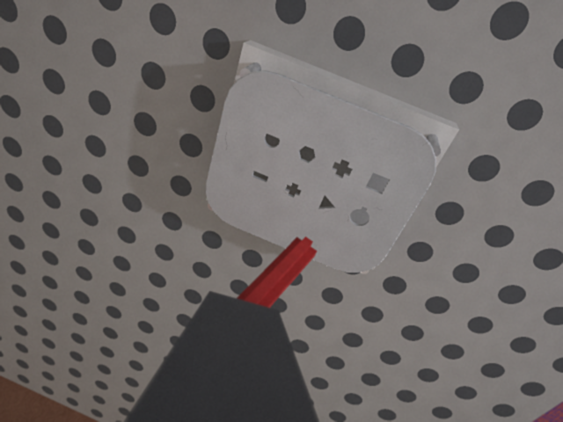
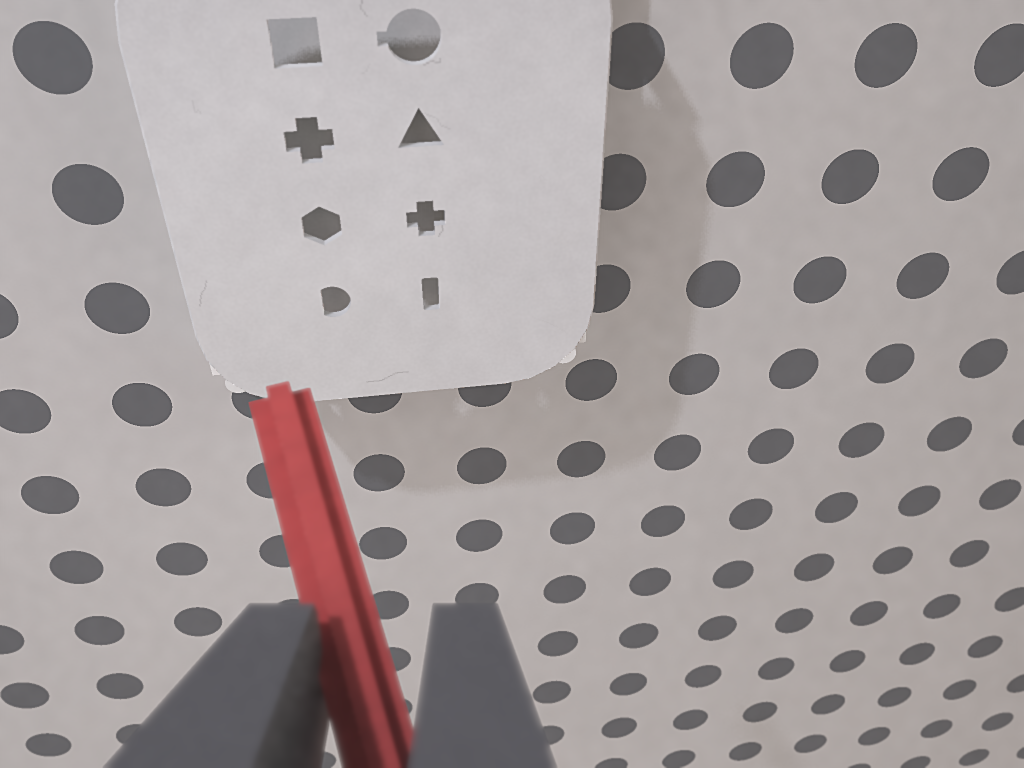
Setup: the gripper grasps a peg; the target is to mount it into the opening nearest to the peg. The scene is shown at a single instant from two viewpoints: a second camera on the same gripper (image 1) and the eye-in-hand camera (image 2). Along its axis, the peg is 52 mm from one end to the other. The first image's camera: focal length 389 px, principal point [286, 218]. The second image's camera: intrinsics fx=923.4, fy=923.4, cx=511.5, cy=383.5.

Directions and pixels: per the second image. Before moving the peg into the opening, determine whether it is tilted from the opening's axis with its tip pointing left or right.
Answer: left
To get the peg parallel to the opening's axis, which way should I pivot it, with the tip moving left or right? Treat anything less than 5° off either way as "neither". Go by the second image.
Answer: right
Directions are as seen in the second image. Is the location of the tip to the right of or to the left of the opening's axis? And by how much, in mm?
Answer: 2 mm left
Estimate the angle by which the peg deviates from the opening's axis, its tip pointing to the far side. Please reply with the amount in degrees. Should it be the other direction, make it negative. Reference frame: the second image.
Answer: -15.0
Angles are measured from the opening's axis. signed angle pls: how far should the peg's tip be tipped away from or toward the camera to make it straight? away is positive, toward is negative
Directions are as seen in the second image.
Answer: +15.0°
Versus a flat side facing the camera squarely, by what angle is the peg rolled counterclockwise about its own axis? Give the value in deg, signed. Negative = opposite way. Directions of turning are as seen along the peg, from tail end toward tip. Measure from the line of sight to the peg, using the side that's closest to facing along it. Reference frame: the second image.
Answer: -2.2
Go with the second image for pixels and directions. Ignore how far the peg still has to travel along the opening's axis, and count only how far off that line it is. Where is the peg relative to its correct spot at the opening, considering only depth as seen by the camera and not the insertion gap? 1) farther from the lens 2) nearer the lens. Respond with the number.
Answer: 1
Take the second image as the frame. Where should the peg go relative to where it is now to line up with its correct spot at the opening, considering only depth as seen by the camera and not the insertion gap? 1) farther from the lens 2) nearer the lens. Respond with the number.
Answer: 2
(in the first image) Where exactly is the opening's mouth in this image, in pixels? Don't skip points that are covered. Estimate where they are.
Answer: [342, 169]
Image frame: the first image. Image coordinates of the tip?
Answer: [306, 246]
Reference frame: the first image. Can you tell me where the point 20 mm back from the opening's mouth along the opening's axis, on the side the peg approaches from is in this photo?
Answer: [336, 189]
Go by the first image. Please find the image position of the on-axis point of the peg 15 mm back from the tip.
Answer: [276, 278]
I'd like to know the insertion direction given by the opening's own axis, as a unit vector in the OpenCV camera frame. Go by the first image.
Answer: [0.24, -0.50, 0.83]
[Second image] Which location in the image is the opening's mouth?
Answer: [309, 140]
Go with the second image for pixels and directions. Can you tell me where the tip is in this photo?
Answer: [280, 400]
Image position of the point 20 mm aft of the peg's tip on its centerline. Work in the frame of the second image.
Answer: [321, 546]
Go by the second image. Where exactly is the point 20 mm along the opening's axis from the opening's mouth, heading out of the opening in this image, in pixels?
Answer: [306, 193]
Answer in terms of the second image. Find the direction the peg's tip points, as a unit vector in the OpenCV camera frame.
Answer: [-0.35, -0.78, 0.51]
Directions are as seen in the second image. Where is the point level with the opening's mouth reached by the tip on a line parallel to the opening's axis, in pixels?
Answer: [298, 163]
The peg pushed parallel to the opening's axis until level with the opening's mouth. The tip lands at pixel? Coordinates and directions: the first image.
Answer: [335, 160]
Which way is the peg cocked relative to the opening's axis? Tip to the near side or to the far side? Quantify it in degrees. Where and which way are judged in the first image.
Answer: 11.1° to the near side
